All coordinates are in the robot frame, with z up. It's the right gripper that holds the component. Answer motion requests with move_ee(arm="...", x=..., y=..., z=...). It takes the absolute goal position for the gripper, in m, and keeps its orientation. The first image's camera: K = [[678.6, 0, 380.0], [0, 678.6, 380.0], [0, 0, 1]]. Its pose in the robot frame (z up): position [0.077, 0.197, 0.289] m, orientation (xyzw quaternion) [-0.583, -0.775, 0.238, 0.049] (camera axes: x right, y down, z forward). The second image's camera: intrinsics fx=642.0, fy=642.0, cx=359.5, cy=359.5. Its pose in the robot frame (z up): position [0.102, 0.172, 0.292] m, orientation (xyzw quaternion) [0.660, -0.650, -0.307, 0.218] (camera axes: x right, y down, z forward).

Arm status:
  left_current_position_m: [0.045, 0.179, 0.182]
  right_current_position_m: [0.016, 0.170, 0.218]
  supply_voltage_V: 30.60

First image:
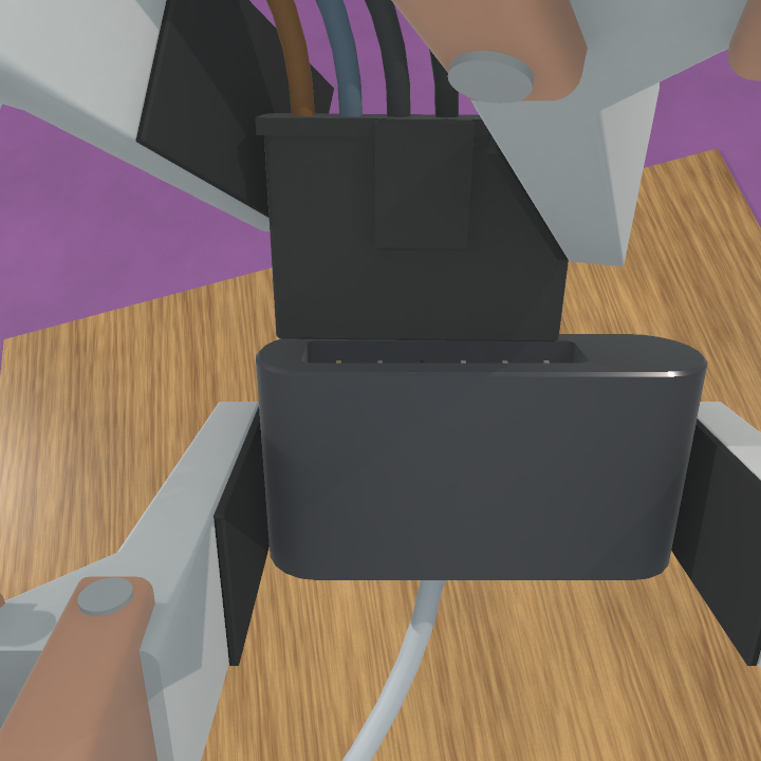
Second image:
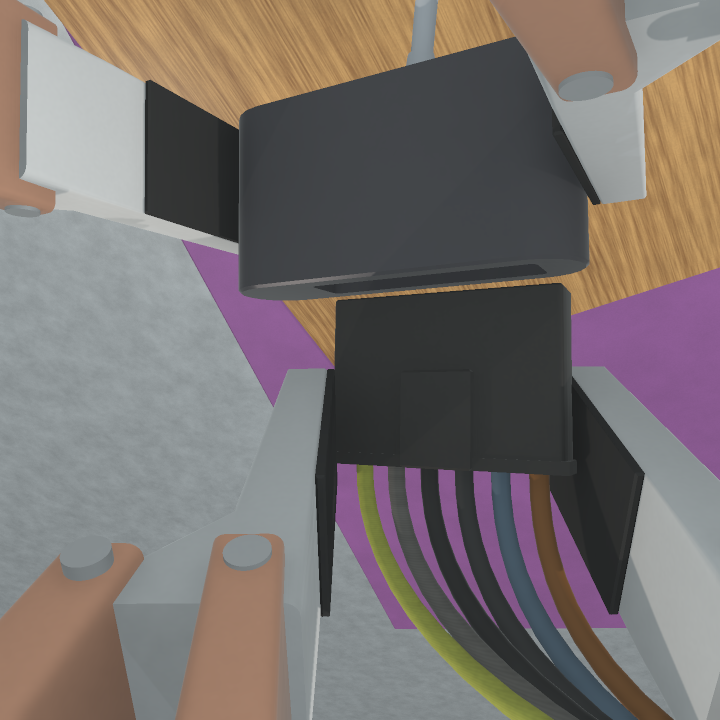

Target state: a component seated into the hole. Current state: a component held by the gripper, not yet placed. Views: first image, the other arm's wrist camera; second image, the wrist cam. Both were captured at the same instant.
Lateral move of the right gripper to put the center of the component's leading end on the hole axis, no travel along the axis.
move_ee(arm="right", x=0.015, y=0.174, z=0.218)
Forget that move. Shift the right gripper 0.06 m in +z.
move_ee(arm="right", x=0.016, y=0.170, z=0.278)
